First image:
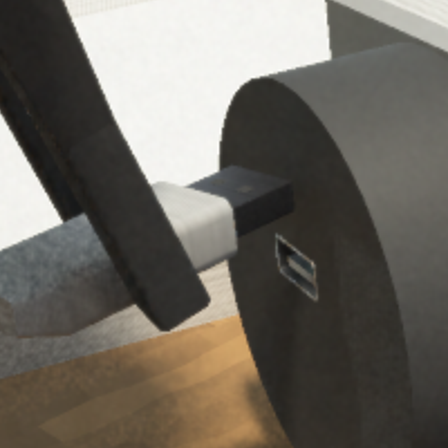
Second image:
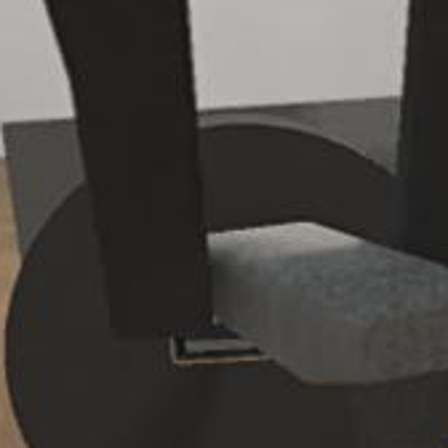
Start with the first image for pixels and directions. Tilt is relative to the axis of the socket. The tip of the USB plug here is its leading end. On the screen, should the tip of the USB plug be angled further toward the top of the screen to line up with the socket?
No

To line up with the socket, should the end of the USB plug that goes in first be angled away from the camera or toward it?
toward

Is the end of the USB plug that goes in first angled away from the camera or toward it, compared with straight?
away

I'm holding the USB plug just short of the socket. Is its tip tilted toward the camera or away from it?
Away from the camera.

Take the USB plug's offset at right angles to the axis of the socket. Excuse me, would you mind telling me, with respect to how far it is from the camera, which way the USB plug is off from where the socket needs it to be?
Too near the camera

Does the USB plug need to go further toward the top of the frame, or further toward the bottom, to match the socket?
Further toward the bottom

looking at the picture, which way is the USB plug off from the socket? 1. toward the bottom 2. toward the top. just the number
2
